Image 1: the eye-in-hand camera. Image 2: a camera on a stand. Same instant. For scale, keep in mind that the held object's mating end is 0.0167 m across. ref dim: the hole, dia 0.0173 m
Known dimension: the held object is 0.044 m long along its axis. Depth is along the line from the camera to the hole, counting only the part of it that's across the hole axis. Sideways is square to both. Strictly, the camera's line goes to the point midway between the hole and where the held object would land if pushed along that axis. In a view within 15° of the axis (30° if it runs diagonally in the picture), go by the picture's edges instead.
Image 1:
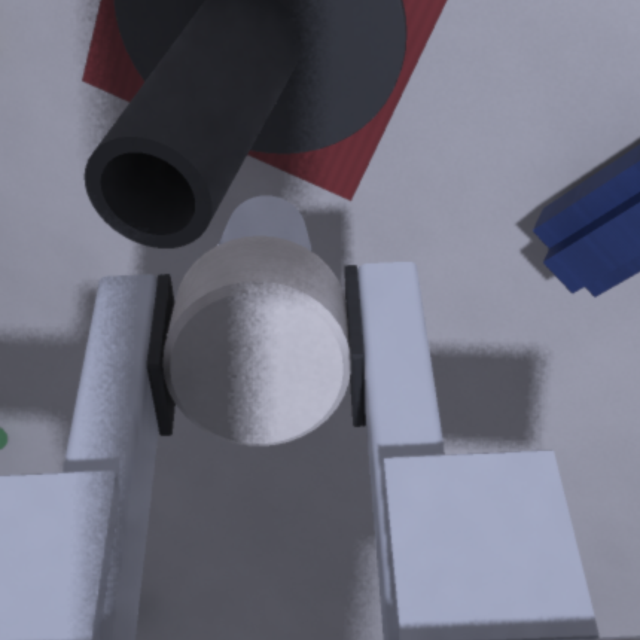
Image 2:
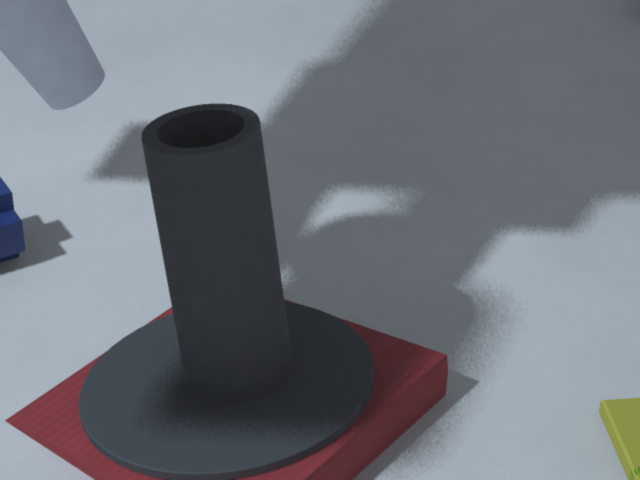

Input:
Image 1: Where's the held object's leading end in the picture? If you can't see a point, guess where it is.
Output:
[266, 232]
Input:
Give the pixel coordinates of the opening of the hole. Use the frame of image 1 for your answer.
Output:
[147, 194]
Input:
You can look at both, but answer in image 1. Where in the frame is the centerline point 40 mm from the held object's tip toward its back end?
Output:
[258, 353]
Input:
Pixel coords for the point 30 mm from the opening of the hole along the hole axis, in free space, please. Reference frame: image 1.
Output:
[75, 307]
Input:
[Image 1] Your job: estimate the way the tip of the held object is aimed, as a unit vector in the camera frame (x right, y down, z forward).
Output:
[-0.01, -0.40, 0.92]
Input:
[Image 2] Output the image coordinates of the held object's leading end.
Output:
[76, 88]
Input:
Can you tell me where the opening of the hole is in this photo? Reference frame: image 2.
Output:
[200, 128]
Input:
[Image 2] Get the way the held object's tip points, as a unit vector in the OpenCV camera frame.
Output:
[0.42, 0.69, 0.58]
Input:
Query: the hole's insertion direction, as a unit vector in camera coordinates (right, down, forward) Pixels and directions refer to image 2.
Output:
[0.10, 0.87, 0.49]
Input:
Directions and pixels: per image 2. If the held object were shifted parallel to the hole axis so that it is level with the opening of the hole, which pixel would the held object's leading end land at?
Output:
[84, 128]
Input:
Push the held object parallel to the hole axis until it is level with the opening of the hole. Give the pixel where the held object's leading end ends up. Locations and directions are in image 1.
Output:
[281, 201]
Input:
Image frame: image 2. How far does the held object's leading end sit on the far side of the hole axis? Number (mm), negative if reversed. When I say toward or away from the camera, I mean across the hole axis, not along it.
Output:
9.3
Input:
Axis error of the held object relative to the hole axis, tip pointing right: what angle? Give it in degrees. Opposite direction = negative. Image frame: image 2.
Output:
20.7
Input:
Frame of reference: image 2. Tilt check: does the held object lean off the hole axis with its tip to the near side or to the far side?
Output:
far side
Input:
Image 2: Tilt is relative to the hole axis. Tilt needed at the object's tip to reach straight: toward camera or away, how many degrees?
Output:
Toward, 6.4°
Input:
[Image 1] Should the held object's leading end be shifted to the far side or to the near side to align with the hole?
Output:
far side
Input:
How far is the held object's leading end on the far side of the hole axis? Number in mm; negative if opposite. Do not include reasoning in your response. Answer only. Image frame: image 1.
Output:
-13.3
